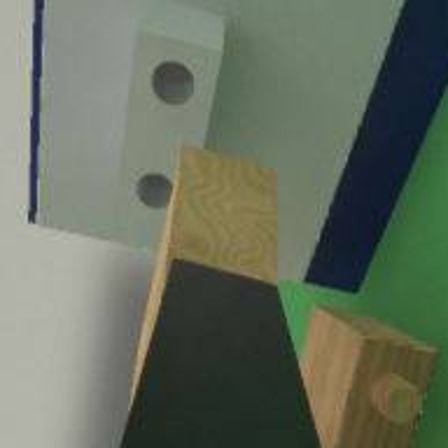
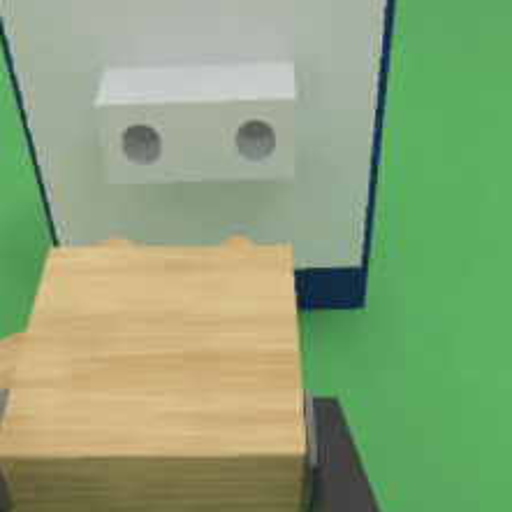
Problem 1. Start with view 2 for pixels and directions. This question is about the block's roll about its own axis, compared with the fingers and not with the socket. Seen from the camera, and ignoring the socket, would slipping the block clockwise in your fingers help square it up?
Yes
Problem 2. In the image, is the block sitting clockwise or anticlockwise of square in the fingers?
anticlockwise
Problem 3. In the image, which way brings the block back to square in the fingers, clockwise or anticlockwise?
clockwise
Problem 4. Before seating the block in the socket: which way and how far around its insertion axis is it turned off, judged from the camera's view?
clockwise 1.6°
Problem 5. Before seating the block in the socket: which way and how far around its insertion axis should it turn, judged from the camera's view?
counterclockwise 1.6°
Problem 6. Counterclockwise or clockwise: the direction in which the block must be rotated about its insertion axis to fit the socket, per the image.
counterclockwise
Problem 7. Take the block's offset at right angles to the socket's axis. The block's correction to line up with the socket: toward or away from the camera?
Toward
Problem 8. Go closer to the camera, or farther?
Closer.
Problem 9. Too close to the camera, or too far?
Too far.
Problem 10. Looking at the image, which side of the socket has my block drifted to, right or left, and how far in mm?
Left, 2 mm
